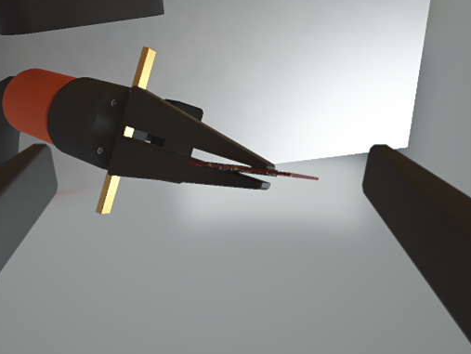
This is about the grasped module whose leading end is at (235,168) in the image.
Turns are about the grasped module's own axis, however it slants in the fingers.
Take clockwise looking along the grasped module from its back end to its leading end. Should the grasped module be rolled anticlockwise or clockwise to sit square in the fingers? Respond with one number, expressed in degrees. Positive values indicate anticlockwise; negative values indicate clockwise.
10
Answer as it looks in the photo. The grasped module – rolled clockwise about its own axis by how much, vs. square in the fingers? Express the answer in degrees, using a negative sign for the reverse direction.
-10
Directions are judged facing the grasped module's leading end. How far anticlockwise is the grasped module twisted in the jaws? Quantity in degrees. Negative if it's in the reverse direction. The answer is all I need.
10
